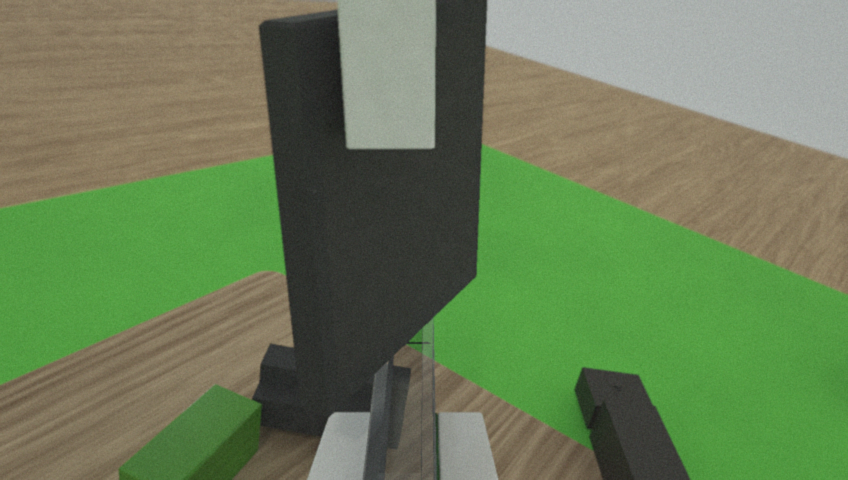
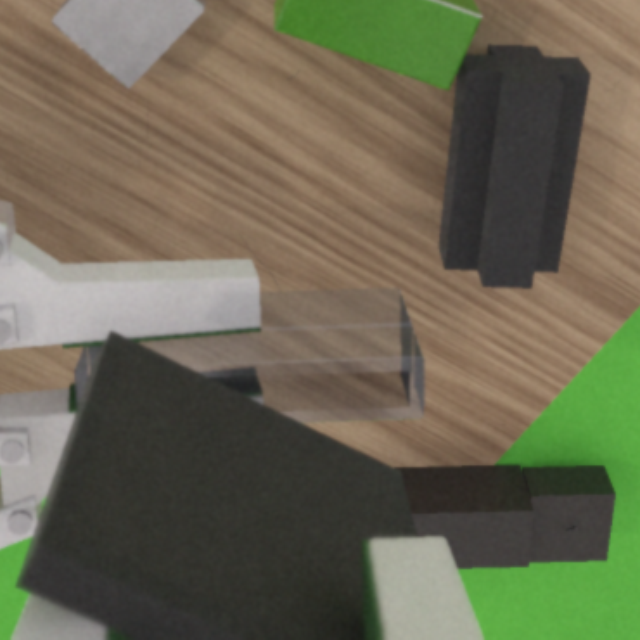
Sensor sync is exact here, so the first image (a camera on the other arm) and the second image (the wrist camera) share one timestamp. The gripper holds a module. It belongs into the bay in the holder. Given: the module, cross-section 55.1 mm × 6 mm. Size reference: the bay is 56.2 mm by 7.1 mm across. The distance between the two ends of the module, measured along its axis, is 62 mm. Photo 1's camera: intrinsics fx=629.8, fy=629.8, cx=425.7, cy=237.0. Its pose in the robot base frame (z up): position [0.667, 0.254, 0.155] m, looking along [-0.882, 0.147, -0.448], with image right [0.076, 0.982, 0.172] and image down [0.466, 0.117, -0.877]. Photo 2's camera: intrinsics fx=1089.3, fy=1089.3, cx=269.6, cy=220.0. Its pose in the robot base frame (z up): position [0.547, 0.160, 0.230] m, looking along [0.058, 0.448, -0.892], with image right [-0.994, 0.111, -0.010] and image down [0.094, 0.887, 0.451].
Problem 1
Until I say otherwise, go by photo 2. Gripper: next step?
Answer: Turn the module 30 deg anticlockwise, as seen from its back end. Then slide it straight in.
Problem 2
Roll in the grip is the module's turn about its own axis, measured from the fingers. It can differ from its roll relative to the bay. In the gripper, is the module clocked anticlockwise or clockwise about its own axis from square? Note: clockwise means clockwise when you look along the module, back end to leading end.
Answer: Clockwise
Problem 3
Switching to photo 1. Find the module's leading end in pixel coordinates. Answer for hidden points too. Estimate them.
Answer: [402, 333]
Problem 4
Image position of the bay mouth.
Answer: [404, 368]
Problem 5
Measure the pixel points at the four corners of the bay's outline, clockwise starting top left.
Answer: [394, 297], [422, 297], [421, 472], [378, 472]
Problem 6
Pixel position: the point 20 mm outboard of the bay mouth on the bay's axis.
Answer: [403, 283]
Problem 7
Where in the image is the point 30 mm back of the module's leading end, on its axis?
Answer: [399, 194]
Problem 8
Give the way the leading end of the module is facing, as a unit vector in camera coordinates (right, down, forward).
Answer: [0.00, 0.90, 0.43]
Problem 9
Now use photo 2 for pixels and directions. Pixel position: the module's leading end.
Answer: [250, 414]
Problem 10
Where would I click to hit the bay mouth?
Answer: [250, 394]
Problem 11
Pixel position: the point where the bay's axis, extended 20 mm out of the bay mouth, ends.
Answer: [249, 450]
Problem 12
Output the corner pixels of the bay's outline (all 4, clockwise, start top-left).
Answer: [89, 381], [410, 370], [409, 407], [92, 417]
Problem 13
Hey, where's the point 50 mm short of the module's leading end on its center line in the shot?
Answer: [247, 600]
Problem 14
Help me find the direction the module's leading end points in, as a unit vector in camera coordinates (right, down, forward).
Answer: [-0.01, -0.29, 0.96]
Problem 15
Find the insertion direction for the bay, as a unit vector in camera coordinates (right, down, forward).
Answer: [-0.01, -0.29, 0.96]
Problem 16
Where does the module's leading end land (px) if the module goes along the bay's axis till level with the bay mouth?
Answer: [251, 392]
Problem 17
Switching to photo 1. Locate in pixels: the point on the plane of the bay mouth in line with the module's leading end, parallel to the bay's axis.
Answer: [403, 367]
